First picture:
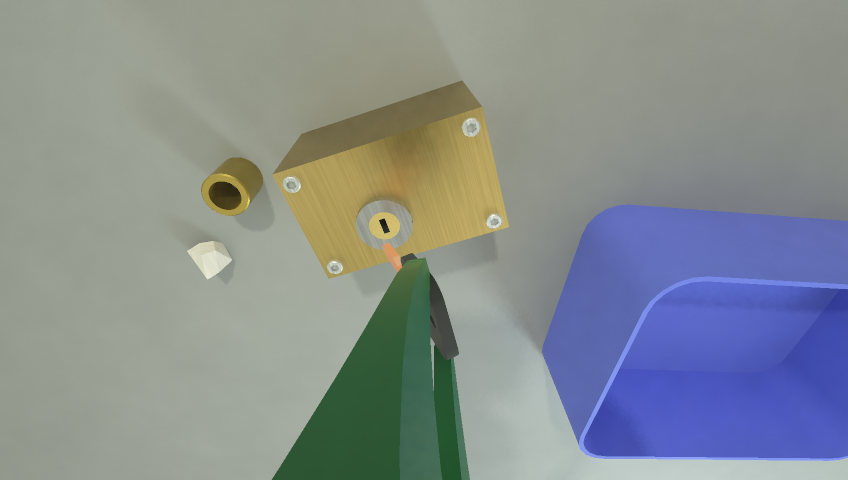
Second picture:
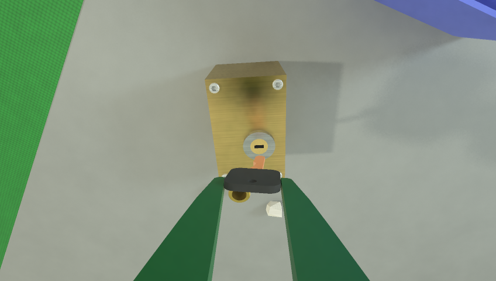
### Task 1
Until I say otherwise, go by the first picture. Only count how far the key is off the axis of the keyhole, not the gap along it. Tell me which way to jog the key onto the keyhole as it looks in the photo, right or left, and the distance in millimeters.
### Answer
Left, 1 millimeter

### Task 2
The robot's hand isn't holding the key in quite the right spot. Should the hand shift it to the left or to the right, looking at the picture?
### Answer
It should shift it to the left.

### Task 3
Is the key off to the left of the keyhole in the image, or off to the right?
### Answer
It's off to the right.

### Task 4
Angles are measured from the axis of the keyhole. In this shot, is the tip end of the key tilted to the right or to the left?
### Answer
It's tilted to the left.

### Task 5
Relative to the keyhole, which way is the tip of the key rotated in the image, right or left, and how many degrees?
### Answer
Left, 15 degrees

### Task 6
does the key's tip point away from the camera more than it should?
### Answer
yes

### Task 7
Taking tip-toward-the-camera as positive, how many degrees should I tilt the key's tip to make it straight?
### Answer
12 degrees

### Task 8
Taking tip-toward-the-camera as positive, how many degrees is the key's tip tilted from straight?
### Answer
-12 degrees
